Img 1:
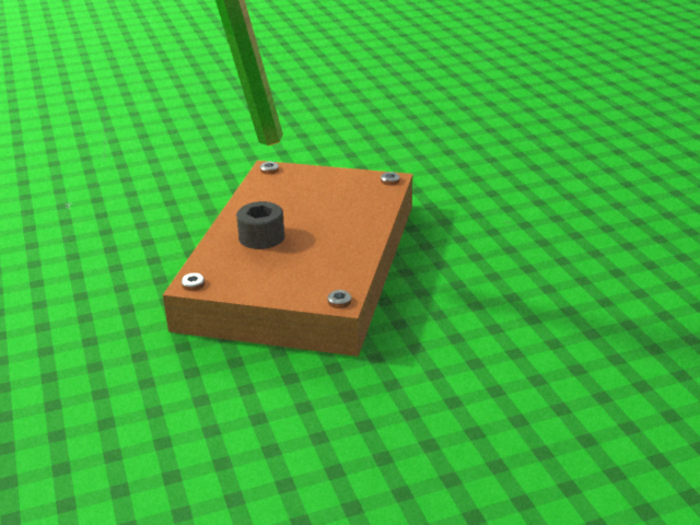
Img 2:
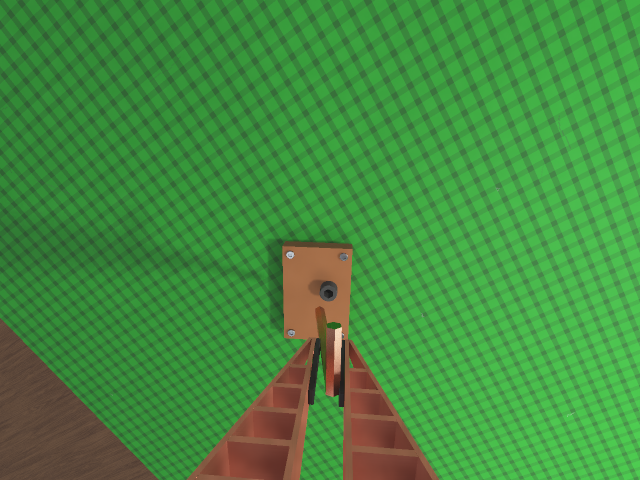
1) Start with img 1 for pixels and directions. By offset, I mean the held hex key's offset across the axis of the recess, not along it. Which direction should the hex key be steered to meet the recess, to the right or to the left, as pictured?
It should be steered to the left.
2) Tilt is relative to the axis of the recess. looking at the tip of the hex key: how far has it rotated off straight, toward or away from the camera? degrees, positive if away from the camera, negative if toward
+5°
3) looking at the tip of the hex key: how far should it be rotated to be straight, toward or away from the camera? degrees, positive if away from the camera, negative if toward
-5°
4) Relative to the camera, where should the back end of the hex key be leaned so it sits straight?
Away from the camera
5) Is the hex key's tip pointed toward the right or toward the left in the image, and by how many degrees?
Toward the right, 11°
